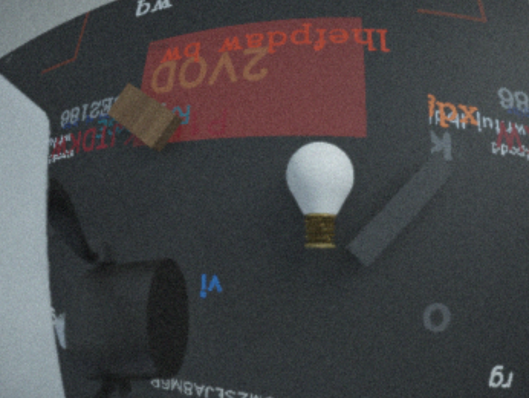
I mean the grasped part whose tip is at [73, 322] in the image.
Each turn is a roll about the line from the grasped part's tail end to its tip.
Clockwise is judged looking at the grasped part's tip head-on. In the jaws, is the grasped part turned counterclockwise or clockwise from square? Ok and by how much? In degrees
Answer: Clockwise, 17 degrees
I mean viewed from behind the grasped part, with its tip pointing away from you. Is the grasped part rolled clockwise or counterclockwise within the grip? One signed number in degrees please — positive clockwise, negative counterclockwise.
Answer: -17
